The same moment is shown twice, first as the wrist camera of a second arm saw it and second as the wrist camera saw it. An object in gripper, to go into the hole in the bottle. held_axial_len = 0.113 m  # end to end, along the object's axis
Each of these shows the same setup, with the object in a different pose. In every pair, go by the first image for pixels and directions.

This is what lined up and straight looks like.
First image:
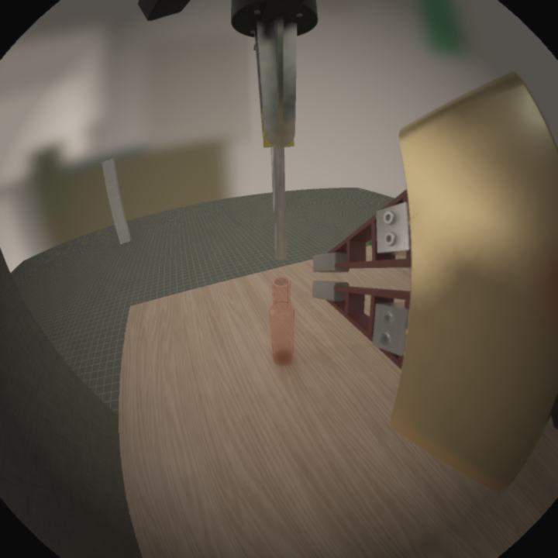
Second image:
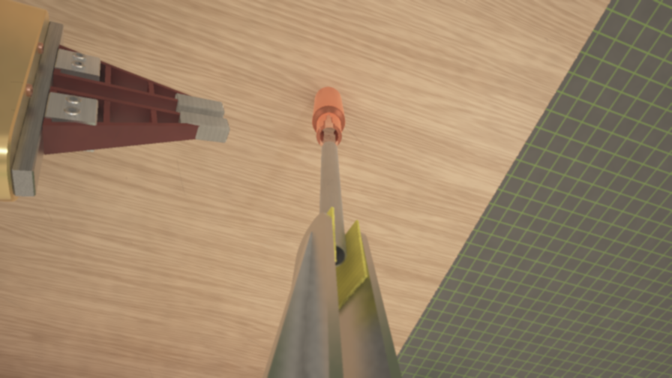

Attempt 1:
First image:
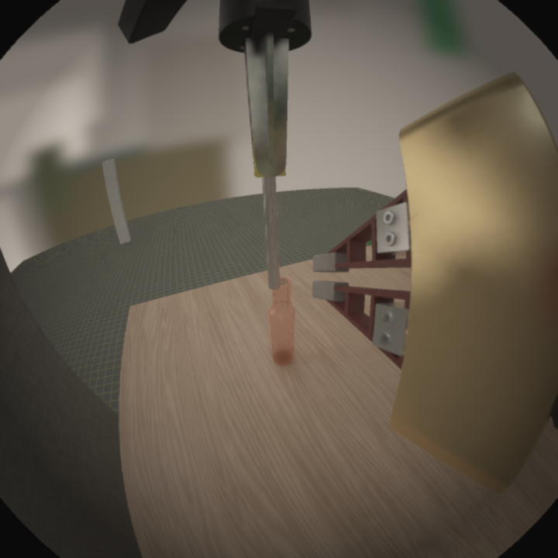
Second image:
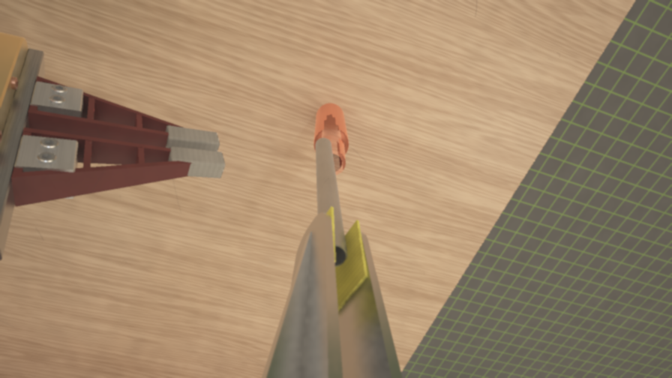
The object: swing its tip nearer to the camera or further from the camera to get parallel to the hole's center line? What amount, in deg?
Further, 2 degrees

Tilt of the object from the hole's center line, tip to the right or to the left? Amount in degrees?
0 degrees

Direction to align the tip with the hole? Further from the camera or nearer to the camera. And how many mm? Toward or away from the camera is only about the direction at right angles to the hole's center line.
Further, 13.5 mm

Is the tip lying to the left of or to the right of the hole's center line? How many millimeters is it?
Left, 6.7 mm
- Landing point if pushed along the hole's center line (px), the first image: (274, 289)
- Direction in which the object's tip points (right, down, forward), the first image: [0.04, 0.87, 0.50]

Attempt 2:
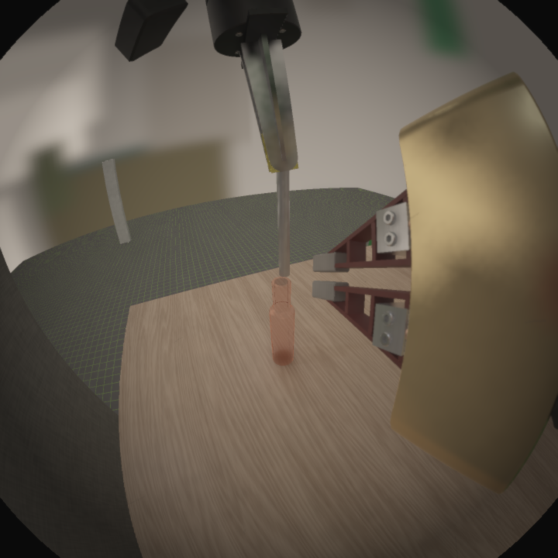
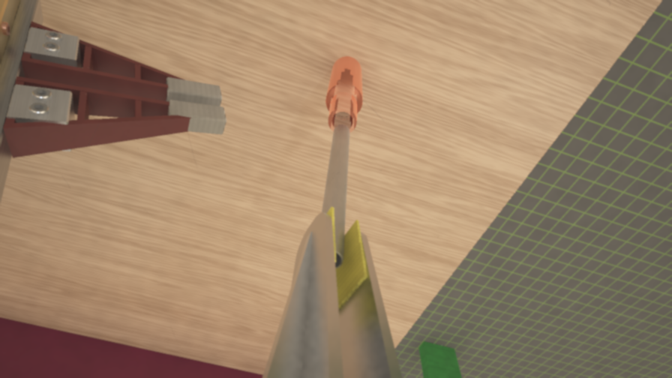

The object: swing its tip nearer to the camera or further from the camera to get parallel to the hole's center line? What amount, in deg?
0 degrees

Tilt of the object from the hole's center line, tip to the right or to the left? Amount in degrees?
0 degrees

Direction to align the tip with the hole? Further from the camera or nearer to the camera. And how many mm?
Nearer, 2.9 mm

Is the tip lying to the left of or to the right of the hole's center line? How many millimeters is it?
Right, 3.3 mm
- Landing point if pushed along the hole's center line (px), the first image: (284, 279)
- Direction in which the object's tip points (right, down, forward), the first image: [0.02, 0.84, 0.54]

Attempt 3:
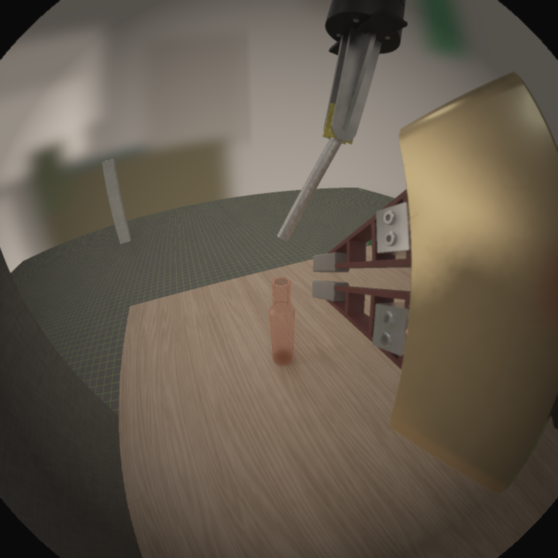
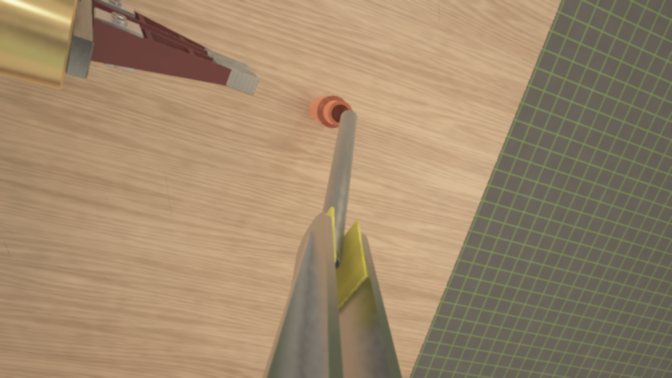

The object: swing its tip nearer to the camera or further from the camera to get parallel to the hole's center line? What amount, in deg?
Further, 7 degrees

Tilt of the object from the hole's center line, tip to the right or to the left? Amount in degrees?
Left, 28 degrees

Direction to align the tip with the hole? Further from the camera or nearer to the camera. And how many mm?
Further, 1.2 mm

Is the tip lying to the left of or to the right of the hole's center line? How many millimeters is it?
Right, 2.2 mm
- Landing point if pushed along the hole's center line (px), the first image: (283, 282)
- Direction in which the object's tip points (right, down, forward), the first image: [-0.45, 0.80, 0.39]

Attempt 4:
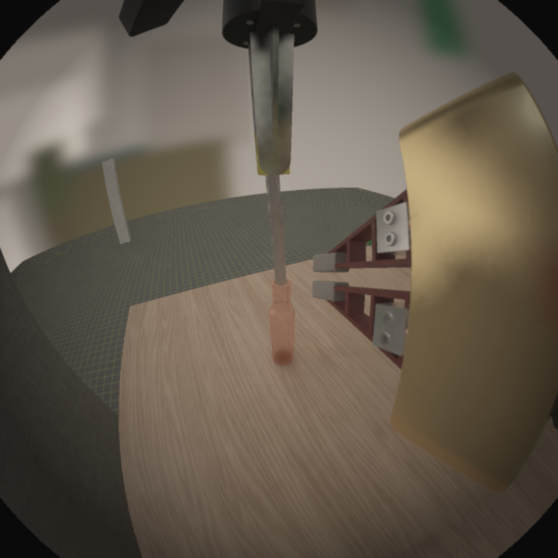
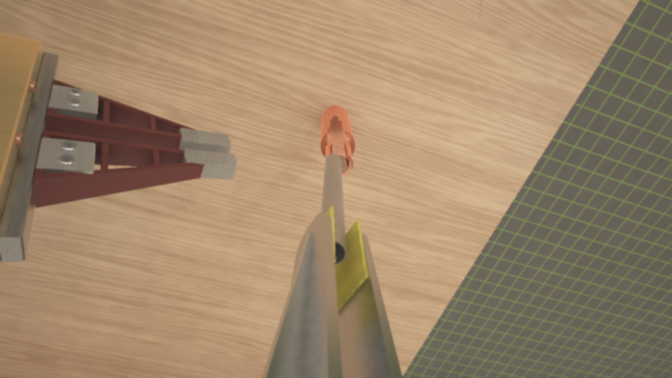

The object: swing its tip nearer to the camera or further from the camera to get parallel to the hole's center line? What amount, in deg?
Nearer, 4 degrees

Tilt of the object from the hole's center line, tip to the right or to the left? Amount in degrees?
Right, 2 degrees

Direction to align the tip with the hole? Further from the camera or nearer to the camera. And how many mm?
Further, 6.8 mm

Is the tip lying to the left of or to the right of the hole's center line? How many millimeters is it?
Left, 0.4 mm
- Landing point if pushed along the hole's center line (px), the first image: (280, 285)
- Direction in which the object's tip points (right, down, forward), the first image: [0.07, 0.80, 0.59]

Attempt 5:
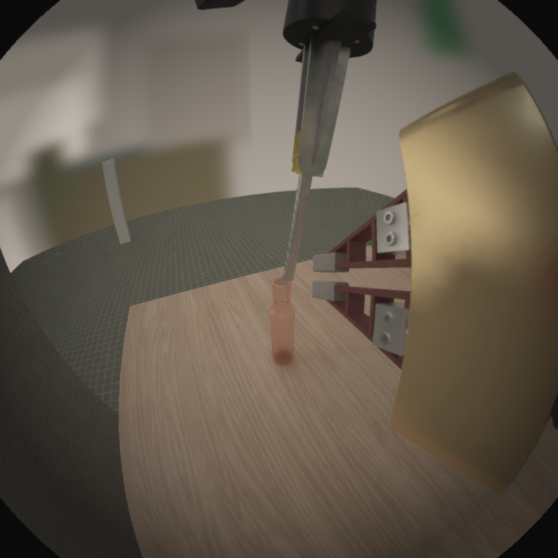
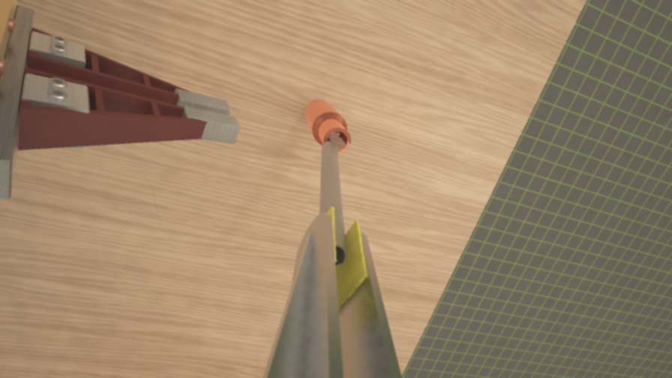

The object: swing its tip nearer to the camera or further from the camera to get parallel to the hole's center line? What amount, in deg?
Nearer, 2 degrees

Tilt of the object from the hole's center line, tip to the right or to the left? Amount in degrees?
Left, 9 degrees

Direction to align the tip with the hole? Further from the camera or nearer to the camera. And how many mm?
Further, 1.9 mm

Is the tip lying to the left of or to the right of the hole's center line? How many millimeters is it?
Right, 6.8 mm
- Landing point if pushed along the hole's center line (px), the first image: (288, 282)
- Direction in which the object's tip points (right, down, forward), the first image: [-0.12, 0.82, 0.55]
